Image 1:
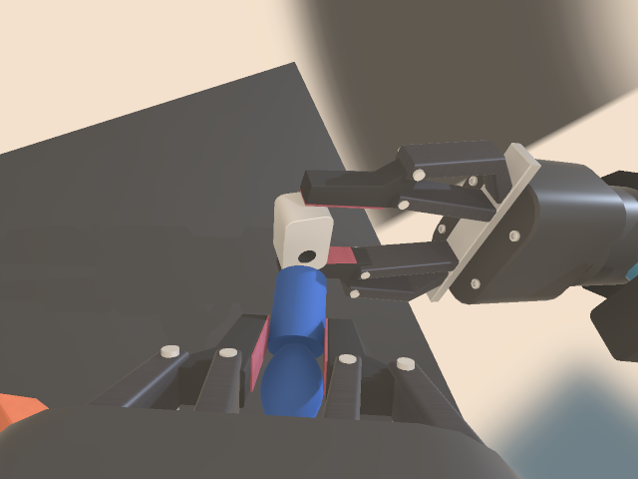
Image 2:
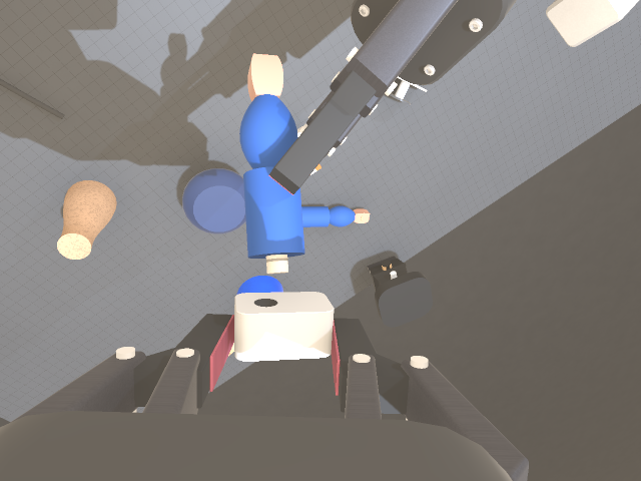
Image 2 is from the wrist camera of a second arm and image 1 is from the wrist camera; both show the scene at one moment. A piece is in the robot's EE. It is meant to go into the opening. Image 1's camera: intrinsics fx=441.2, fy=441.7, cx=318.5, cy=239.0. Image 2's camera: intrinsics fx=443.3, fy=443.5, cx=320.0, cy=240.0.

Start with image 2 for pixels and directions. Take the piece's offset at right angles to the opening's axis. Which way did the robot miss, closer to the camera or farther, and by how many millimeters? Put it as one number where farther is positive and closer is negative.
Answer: +5 mm
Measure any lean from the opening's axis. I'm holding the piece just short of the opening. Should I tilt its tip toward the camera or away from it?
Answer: Away from the camera.
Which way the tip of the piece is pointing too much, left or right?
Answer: It points too much to the right.
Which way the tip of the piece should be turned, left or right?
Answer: It should be turned to the left.
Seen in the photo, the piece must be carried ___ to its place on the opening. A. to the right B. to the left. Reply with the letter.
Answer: B
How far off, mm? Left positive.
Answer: -4 mm
